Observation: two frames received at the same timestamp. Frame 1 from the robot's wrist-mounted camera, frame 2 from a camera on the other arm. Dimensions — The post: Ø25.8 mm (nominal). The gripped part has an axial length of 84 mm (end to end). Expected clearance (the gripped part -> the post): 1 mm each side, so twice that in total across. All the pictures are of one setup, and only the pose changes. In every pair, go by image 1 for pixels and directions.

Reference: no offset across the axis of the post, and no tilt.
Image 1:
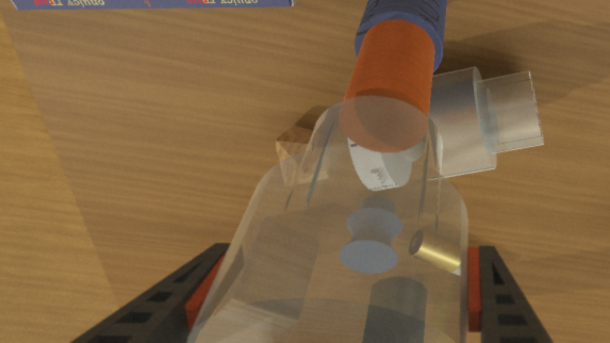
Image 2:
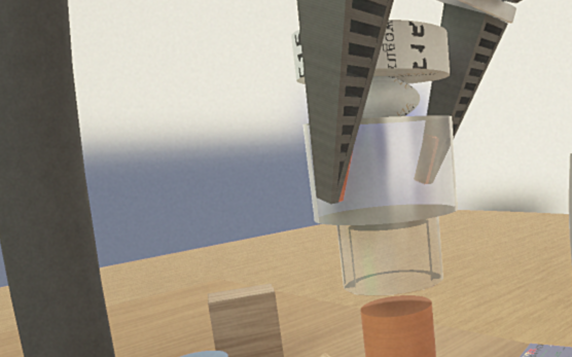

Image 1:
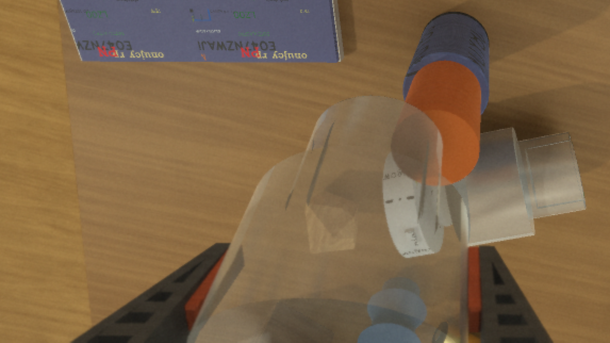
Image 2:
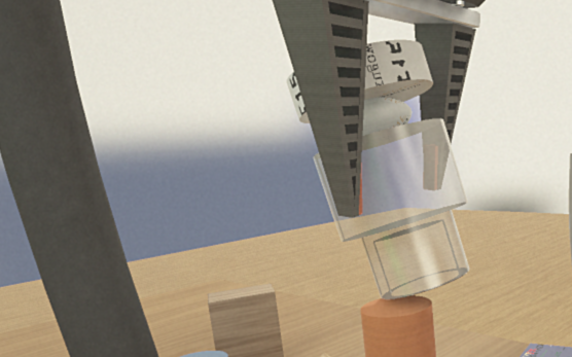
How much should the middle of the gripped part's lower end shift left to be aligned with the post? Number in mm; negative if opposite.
-15.7
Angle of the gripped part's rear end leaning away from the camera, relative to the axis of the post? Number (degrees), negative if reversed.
+12

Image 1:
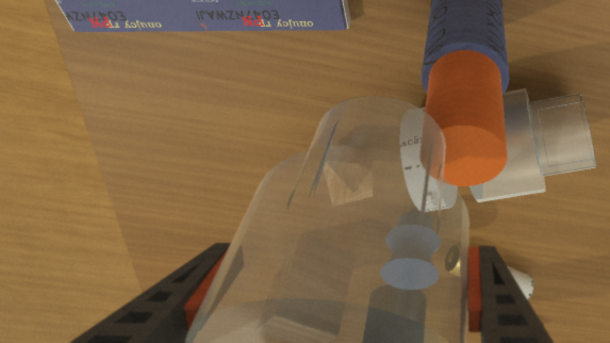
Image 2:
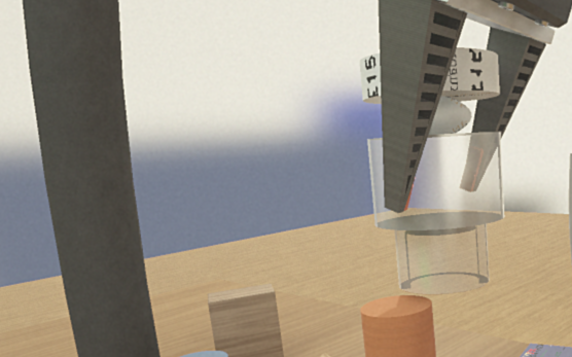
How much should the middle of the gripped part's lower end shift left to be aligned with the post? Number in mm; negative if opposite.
-23.5
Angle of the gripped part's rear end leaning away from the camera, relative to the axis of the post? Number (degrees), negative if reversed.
0
